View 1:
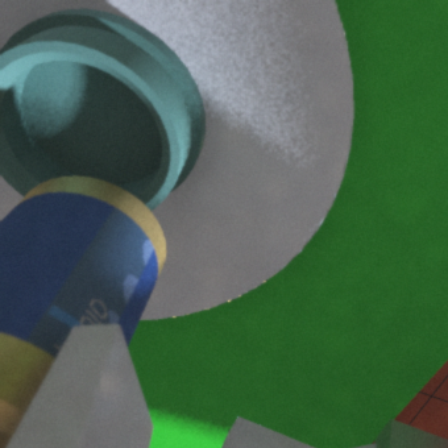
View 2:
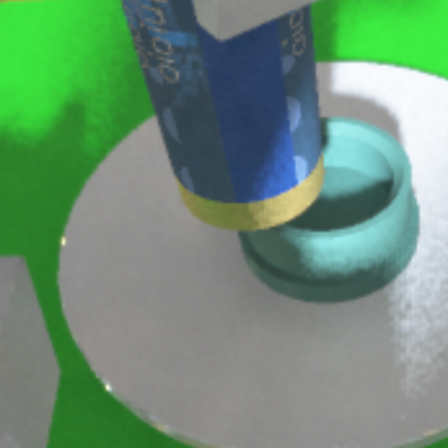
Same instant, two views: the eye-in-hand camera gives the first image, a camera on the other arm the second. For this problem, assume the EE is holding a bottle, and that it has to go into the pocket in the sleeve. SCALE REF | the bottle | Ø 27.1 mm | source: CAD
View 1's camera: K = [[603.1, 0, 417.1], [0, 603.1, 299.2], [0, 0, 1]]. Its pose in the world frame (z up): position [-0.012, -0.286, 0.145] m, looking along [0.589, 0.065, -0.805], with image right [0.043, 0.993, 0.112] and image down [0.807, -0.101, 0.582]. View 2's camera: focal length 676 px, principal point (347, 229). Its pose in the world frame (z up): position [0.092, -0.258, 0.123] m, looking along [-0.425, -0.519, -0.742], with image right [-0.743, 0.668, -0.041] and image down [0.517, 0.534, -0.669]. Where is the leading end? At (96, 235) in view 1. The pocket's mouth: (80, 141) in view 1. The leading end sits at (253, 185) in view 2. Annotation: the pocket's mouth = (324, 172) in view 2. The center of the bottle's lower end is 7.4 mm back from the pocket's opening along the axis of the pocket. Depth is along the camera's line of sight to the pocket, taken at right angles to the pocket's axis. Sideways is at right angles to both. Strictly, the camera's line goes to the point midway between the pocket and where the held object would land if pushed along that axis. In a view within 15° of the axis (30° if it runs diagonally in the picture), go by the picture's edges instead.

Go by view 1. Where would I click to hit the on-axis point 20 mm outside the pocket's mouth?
(40, 185)
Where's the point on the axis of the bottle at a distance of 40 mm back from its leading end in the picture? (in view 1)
(7, 370)
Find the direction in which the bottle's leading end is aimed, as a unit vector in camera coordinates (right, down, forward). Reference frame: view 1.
[-0.11, -0.58, 0.81]
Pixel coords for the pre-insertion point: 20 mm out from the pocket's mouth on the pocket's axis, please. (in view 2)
(317, 93)
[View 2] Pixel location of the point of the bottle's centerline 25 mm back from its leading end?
(232, 72)
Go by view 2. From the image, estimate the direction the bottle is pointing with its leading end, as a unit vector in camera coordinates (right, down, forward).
[0.04, 0.68, 0.74]
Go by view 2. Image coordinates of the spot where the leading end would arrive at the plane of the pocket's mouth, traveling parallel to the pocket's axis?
(259, 212)
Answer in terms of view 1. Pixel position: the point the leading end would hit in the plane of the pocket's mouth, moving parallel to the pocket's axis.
(107, 217)
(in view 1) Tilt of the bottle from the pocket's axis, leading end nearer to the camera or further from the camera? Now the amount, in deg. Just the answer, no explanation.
0°
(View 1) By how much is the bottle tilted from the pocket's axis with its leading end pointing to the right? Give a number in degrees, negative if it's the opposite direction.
1
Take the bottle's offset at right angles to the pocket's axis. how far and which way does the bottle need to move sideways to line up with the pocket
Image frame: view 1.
12.0 mm left
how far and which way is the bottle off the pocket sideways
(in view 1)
12.0 mm right
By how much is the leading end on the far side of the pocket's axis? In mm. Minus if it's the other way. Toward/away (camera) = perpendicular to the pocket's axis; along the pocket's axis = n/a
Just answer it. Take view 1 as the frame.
11.6
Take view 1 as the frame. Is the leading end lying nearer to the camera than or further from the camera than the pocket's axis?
further
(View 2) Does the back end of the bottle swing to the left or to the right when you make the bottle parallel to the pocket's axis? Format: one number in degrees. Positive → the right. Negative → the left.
0
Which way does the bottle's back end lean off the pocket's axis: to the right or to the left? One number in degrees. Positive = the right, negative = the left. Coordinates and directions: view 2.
0
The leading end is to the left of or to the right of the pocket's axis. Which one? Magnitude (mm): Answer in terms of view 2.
left, 14.2 mm
